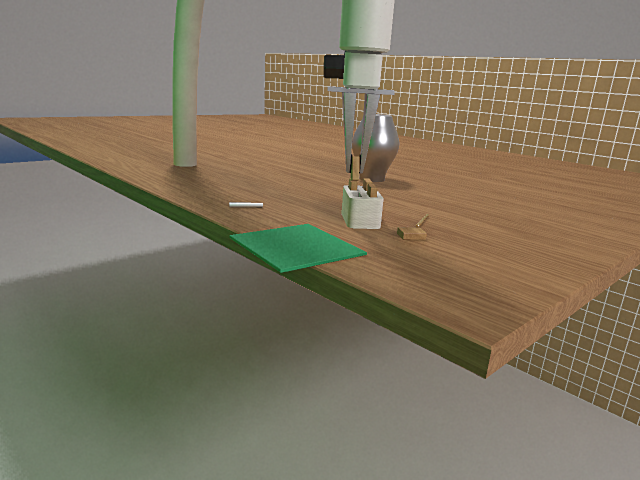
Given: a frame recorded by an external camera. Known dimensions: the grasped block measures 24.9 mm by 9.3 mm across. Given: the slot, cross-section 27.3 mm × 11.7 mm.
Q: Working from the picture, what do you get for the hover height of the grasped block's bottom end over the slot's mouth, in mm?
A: 19 mm
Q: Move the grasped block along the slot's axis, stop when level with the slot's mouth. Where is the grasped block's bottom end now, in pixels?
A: (353, 194)
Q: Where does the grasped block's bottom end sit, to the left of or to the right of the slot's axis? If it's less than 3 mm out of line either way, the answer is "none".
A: left
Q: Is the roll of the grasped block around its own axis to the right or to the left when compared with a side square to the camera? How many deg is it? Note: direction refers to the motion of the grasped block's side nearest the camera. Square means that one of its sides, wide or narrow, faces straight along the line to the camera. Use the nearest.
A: right, 7°
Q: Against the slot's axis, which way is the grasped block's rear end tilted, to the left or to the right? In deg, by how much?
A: left, 4°
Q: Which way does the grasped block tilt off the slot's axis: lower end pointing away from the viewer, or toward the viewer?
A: toward
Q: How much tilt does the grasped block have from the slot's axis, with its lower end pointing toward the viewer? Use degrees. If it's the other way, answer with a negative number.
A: 17
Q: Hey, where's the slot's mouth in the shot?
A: (356, 194)
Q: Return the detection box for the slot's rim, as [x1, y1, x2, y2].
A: [350, 191, 362, 196]
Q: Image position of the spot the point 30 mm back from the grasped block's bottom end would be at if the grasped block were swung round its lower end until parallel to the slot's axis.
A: (356, 158)
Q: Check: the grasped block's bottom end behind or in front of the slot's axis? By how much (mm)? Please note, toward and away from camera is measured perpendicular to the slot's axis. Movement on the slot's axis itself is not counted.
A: Can't tell exactly from this view: probably between 16 mm in front and 8 mm behind. A closer look or another angle would help.
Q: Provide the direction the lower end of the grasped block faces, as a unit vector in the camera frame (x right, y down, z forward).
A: [-0.01, 1.00, 0.04]
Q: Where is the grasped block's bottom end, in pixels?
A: (354, 180)
